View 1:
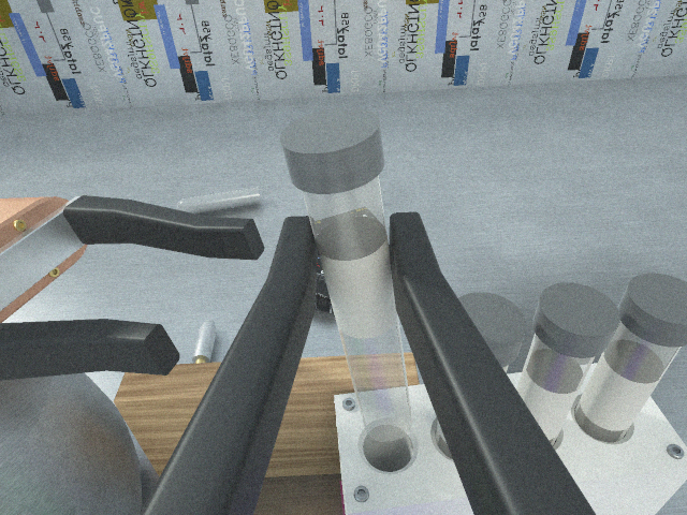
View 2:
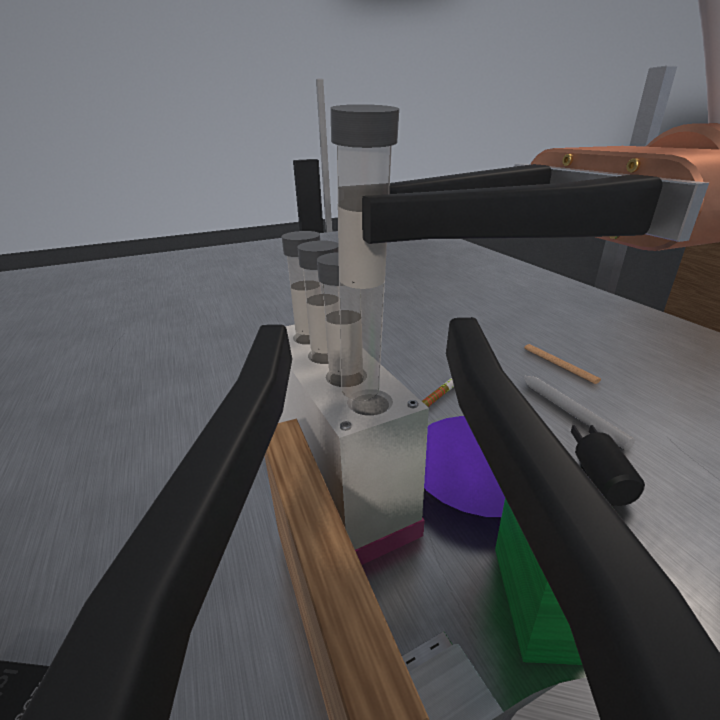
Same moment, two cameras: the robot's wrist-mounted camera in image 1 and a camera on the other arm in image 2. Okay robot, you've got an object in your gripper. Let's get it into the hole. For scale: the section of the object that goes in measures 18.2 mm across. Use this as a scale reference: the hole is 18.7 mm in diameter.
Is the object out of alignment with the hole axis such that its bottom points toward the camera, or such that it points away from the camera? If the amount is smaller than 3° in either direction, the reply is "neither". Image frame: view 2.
away
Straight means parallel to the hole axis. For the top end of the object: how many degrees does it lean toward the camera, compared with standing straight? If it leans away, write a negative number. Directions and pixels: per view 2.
+7°
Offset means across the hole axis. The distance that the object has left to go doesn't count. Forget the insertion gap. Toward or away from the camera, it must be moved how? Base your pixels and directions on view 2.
Away from the camera
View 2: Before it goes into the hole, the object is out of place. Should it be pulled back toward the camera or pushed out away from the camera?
Pushed out
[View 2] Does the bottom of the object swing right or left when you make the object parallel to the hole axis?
right
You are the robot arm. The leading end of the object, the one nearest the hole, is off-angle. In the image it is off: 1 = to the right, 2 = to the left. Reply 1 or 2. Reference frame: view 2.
2
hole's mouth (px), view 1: (388, 444)
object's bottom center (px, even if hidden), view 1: (387, 420)
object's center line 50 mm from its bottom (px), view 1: (369, 331)
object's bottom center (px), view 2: (360, 389)
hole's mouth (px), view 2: (369, 401)
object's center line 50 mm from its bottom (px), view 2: (361, 295)
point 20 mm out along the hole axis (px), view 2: (369, 366)
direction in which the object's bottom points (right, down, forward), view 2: [-0.01, 0.81, 0.59]
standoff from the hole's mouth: 8.4 mm
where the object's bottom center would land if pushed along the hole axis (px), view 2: (360, 403)
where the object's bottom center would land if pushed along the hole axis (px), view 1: (387, 432)
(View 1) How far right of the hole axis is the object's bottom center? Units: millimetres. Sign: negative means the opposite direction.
-0.4
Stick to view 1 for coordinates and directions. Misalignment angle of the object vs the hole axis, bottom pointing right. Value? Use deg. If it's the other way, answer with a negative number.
7
